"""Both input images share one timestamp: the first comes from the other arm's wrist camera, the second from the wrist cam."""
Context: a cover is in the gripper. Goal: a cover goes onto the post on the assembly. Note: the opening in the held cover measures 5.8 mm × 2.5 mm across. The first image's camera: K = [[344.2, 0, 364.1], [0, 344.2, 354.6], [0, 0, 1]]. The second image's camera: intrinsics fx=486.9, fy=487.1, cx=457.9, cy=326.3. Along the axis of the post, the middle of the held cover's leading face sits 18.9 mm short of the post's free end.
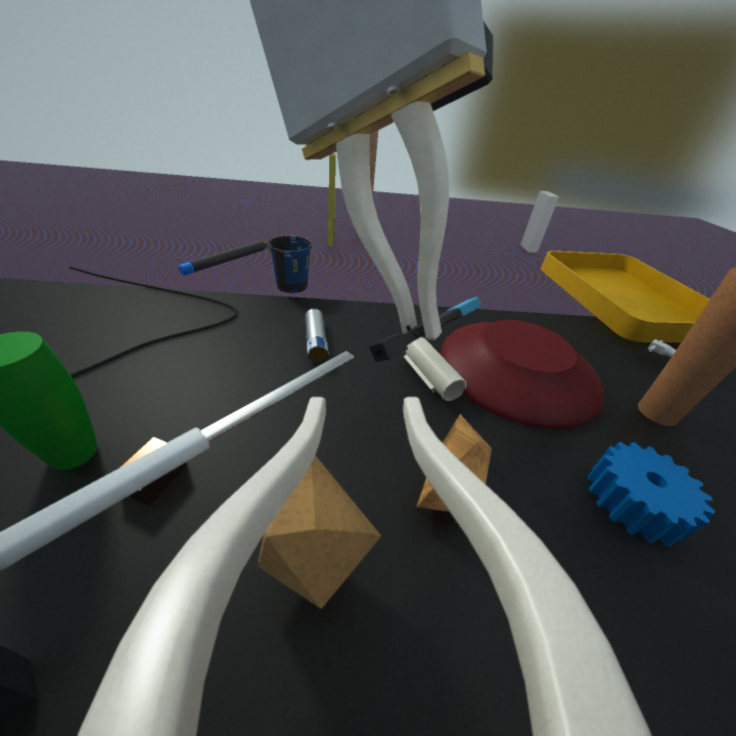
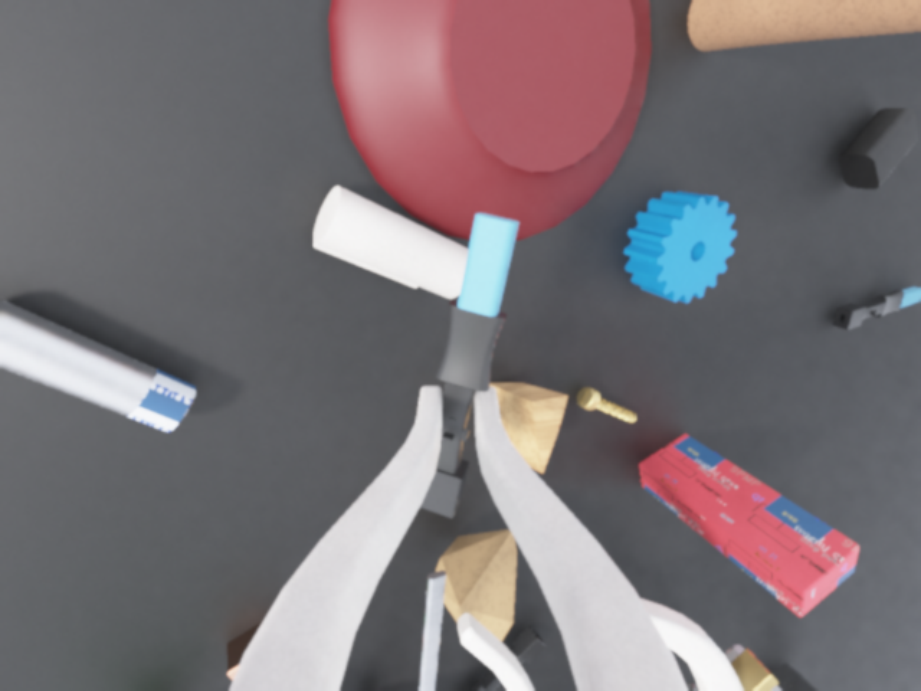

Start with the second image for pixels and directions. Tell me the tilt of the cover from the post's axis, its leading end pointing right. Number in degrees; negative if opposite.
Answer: -6.0

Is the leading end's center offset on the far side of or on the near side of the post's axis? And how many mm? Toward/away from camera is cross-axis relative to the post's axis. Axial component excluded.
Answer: 7.1 mm to the far side

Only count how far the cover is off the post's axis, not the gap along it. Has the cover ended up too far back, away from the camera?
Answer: Yes

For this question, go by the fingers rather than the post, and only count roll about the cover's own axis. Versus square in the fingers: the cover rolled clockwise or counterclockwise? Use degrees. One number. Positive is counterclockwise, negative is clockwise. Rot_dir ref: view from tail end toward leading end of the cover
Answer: -15.5

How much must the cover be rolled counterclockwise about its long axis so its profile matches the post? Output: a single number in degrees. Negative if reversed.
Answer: +41.0

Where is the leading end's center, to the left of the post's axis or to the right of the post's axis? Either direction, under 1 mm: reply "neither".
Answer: left
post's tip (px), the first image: (349, 354)
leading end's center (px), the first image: (378, 352)
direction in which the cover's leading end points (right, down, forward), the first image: [-0.75, 0.38, -0.54]
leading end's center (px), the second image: (436, 502)
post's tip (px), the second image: (437, 574)
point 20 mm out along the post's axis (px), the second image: (442, 517)
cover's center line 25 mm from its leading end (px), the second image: (453, 425)
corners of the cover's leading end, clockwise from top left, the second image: (421, 485), (461, 499), (452, 519), (410, 504)
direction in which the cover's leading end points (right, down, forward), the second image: [-0.19, 0.93, 0.33]
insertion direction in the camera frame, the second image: [-0.08, 0.94, 0.34]
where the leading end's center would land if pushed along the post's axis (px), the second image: (432, 554)
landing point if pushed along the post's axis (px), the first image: (351, 369)

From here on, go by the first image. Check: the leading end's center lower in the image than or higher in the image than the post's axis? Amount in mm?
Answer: 5.8 mm lower

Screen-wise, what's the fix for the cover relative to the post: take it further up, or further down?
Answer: Take it further up on the screen.
